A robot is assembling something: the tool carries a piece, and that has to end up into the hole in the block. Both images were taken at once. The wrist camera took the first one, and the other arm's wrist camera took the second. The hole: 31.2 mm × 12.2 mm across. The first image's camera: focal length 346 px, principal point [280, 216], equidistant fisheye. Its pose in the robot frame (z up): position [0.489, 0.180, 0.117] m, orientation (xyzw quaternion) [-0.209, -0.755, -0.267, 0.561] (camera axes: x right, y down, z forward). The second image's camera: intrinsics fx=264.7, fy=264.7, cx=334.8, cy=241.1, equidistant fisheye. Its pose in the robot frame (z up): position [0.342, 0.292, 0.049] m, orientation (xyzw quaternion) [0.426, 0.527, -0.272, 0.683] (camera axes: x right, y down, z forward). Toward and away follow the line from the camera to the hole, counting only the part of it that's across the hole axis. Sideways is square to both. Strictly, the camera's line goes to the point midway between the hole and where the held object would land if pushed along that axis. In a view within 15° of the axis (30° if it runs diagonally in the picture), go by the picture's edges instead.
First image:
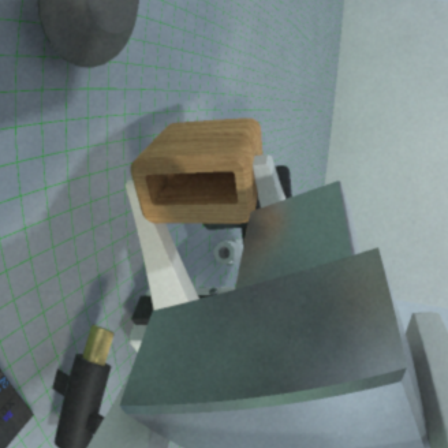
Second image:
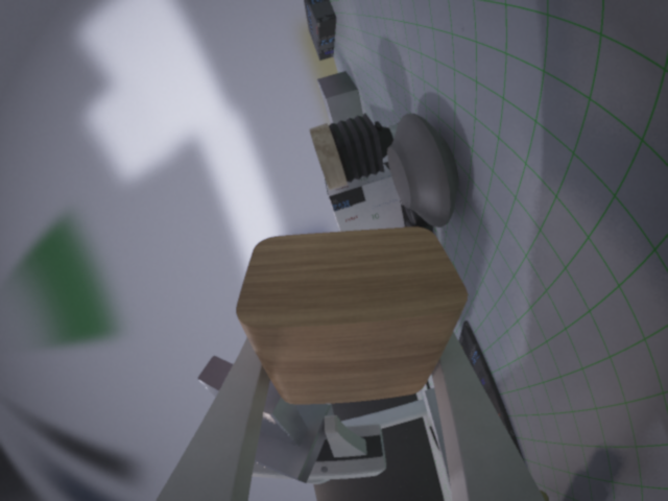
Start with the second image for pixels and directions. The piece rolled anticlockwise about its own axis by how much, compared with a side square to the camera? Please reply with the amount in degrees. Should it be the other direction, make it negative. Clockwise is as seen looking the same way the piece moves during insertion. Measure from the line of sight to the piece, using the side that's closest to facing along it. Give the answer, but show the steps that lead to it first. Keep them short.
Across its tip, its midline runs from [230, 396] to [246, 370]
Square to the camera, that would run from [225, 392] to [252, 373]
So it's rolled about 25° clockwise
Answer: -25

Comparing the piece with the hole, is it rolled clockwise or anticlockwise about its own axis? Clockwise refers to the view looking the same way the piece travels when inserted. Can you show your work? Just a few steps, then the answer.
Across its tip, its midline runs from [230, 396] to [246, 370]
Matched to the hole, that would run from [236, 398] to [241, 368]
So it's rolled about 22° anticlockwise
Answer: anticlockwise

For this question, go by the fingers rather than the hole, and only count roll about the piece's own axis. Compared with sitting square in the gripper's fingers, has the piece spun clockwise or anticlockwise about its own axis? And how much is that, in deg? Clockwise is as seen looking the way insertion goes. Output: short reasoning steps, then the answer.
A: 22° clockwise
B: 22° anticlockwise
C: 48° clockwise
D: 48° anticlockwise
Across its tip, its midline runs from [230, 396] to [246, 370]
Square in the fingers, that would run from [236, 398] to [241, 368]
So it's rolled about 22° anticlockwise
Answer: B

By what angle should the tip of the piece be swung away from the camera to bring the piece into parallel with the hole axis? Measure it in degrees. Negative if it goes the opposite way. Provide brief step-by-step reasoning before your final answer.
Tip at [238, 383]
50 mm back along its center line: [274, 425]
If it were straight, that would be at [274, 423]
The difference has a component of 2.2 px nearer to the camera
At about 1.88 px/mm, that's 2.2 / 1.88 = 1.2 mm
Its rear end leans asin(1.2 / 50) = 1° that way, so its tip points further from the camera
Answer: -1
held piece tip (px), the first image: [300, 210]
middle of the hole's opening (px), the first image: [190, 189]
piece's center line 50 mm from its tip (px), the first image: [299, 347]
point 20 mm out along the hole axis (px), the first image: [172, 223]
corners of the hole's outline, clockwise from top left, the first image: [144, 174], [234, 171], [238, 203], [152, 205]
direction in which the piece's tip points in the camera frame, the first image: [0.05, -0.57, 0.82]
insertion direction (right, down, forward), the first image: [0.04, -0.55, 0.83]
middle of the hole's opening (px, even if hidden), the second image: [348, 359]
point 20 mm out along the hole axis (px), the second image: [348, 384]
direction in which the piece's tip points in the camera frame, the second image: [-0.05, -0.82, -0.57]
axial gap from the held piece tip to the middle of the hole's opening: 5.5 mm
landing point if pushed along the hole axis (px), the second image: [233, 376]
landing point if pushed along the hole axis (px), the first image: [300, 201]

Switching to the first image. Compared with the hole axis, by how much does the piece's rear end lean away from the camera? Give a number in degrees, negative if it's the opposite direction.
1
